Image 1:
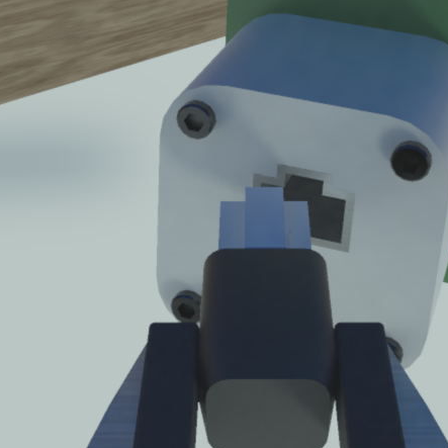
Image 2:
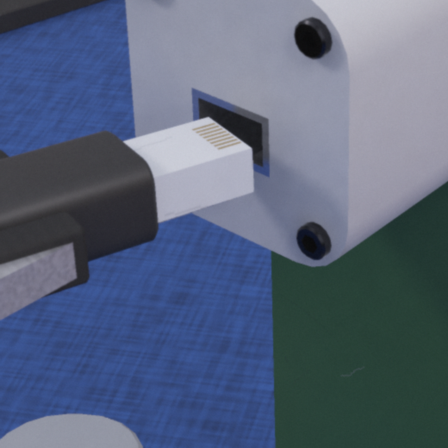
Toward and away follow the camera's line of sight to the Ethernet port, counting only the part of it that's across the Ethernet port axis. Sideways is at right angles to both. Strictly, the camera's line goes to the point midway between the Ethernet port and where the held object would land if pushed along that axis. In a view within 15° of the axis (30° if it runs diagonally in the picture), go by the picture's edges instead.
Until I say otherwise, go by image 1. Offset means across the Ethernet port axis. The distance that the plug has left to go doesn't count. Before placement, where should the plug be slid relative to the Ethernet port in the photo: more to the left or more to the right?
It should be slid more to the right.
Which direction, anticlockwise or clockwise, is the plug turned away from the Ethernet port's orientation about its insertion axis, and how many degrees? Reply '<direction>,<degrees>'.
anticlockwise,3
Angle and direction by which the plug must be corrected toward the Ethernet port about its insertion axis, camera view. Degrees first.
3° clockwise
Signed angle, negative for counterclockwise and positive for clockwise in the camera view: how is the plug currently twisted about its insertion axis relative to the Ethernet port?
-3°
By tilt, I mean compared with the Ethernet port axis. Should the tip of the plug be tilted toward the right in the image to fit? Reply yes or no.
yes
